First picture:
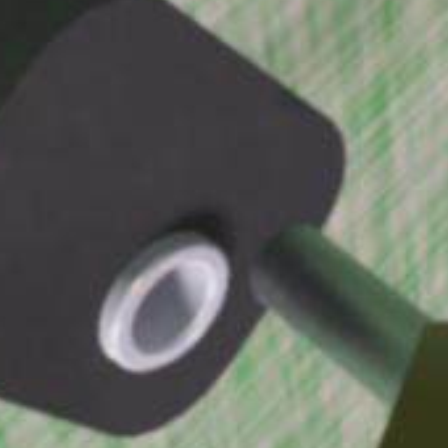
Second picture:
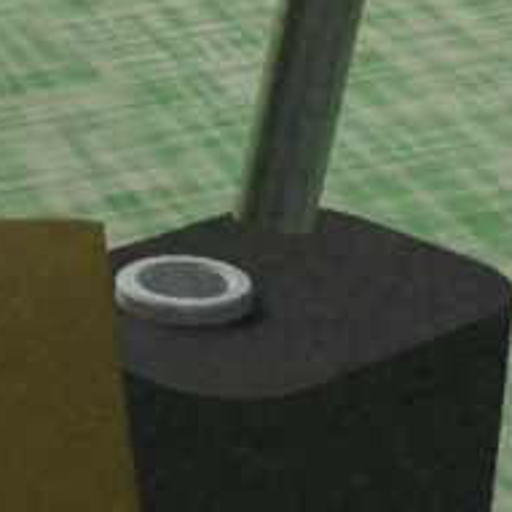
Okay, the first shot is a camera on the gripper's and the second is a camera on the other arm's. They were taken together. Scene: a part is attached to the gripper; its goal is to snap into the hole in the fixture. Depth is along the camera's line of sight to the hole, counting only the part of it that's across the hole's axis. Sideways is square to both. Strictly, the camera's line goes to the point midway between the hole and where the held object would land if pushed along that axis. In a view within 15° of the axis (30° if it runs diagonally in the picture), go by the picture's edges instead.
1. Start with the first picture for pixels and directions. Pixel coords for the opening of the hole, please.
(173, 308)

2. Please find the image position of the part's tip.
(289, 265)

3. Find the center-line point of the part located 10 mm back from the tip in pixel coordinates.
(354, 317)

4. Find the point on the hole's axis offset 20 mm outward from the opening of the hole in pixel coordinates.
(329, 425)

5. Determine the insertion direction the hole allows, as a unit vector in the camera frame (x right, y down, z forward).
[-0.77, -0.52, 0.37]

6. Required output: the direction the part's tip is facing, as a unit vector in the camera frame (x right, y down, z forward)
[-0.66, -0.47, 0.59]

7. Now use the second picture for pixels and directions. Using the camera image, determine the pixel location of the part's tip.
(272, 223)

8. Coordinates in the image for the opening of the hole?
(185, 279)

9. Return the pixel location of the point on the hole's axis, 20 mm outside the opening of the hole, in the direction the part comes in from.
(196, 90)

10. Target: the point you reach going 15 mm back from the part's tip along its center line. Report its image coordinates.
(305, 73)

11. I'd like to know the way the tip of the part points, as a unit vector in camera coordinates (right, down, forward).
[-0.21, 0.97, 0.16]

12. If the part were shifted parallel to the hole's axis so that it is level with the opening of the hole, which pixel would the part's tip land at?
(266, 304)

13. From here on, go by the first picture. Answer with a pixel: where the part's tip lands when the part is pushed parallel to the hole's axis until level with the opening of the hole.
(223, 218)

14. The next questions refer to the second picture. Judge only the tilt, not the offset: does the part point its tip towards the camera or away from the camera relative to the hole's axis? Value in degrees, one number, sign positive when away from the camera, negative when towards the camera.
-11

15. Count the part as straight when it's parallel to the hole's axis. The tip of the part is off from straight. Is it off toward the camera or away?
toward

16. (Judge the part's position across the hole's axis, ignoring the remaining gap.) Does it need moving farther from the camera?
Yes.

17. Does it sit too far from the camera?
No.

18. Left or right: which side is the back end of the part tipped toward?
Right

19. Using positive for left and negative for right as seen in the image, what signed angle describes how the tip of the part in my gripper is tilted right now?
8°
